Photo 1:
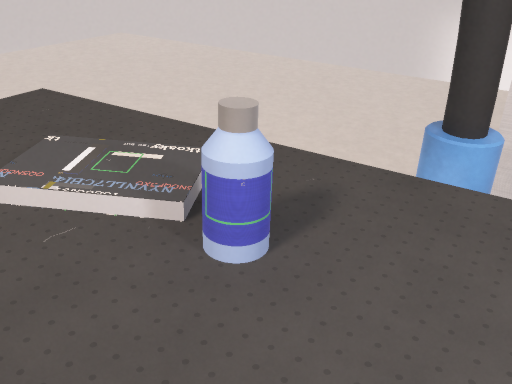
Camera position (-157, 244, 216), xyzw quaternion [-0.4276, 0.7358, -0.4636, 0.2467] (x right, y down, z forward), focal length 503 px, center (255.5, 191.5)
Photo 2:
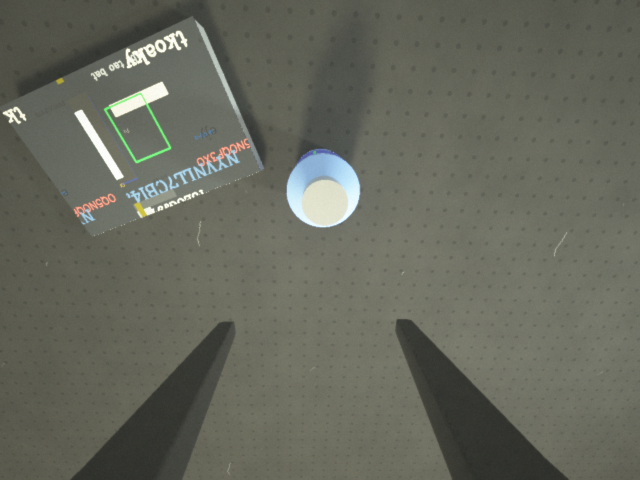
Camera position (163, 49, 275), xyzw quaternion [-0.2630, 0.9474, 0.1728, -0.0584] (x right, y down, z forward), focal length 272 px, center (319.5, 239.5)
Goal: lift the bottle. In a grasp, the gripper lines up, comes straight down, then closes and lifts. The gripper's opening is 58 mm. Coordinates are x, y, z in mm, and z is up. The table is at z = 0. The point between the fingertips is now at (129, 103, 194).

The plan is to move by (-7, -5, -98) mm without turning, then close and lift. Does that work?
No
